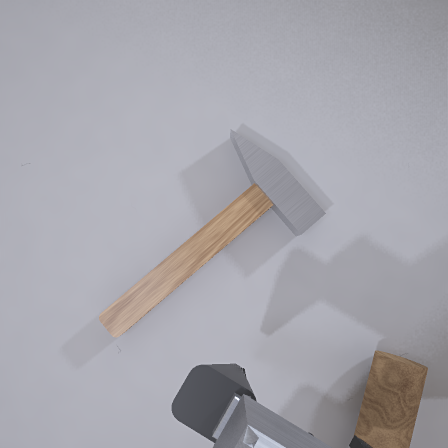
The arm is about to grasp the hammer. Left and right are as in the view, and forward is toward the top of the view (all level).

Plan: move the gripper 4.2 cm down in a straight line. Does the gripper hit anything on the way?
No.
